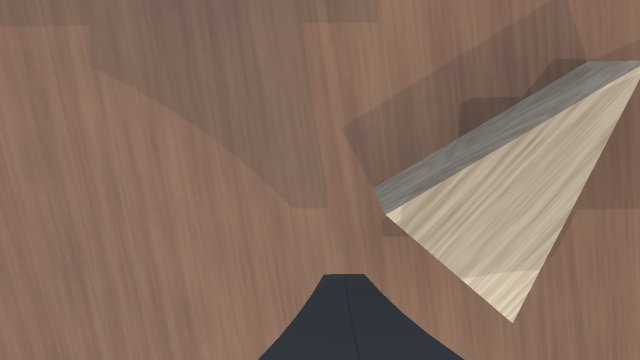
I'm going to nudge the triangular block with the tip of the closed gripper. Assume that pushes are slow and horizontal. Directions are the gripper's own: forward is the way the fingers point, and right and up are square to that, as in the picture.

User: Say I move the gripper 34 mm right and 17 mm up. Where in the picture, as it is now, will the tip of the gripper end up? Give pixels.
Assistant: [480, 215]

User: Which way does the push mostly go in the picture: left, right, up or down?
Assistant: right

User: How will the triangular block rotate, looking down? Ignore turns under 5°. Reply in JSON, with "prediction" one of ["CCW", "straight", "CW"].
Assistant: {"prediction": "straight"}

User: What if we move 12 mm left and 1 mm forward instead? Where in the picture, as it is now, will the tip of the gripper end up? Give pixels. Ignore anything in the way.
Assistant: [294, 280]

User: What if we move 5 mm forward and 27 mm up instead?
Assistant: [342, 171]
